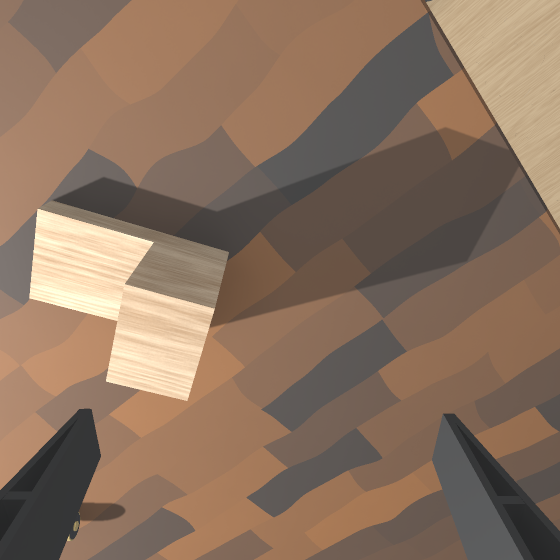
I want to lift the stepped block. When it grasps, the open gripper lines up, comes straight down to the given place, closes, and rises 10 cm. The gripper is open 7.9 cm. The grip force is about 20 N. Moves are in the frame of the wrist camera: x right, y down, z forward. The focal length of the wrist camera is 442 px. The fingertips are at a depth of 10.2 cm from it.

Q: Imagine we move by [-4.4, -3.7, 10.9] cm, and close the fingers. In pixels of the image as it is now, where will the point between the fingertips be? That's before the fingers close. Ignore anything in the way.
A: [183, 277]

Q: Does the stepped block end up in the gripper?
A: Yes

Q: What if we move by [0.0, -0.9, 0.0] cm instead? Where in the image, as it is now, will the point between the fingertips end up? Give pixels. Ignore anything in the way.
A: [268, 397]

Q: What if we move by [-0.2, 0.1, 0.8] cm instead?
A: [261, 430]

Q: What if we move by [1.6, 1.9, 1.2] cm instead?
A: [331, 493]

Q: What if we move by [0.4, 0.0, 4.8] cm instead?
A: [285, 386]
